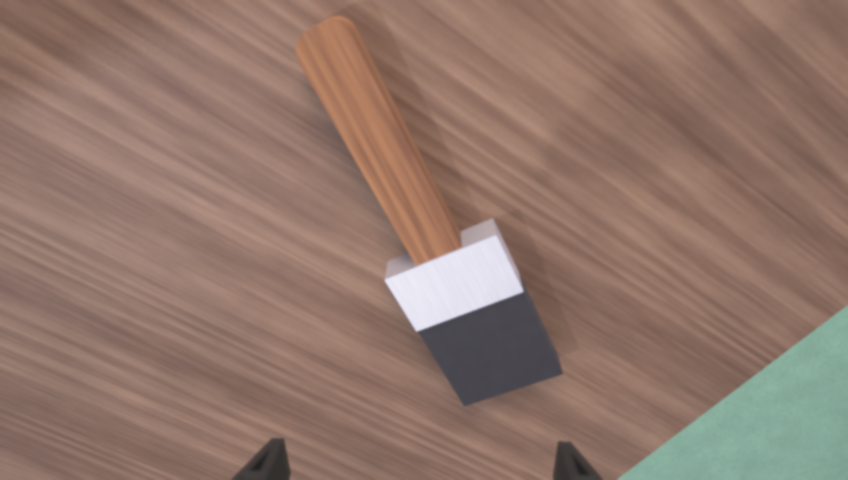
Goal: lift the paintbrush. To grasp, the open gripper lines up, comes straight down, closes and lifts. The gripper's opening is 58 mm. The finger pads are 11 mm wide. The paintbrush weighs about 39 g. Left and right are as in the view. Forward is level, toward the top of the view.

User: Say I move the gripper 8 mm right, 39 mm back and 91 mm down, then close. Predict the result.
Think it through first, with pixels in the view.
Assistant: Open fingertips: (374, 331) and (520, 332)
Their height above the table: 7 mm
Way in: a finger hits the paintbrush at (521, 351).
Answer: A finger hits the paintbrush on the way in.

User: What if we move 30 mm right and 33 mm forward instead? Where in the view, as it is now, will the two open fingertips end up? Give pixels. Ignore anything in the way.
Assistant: (424, 341) and (738, 343)

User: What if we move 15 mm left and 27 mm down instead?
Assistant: (256, 367) and (477, 369)

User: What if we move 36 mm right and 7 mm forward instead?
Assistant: (454, 436) and (734, 439)
